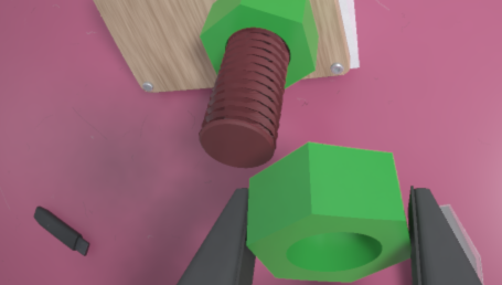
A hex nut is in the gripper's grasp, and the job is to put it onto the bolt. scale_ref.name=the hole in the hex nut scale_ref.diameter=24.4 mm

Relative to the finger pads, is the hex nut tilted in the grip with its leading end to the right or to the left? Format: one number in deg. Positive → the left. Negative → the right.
6
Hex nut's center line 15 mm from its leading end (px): [332, 235]
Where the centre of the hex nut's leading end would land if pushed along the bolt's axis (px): [330, 152]

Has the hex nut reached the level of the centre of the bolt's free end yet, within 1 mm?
No
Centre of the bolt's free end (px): [236, 147]
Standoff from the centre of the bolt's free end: 12.4 mm
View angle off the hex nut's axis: 57°
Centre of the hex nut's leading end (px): [328, 187]

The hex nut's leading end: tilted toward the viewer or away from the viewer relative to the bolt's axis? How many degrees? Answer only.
Away, 1°
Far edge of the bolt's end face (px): [236, 167]

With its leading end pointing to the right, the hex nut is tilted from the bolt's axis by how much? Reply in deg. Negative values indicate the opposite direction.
-6

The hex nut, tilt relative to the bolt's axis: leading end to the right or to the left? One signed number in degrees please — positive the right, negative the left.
-6
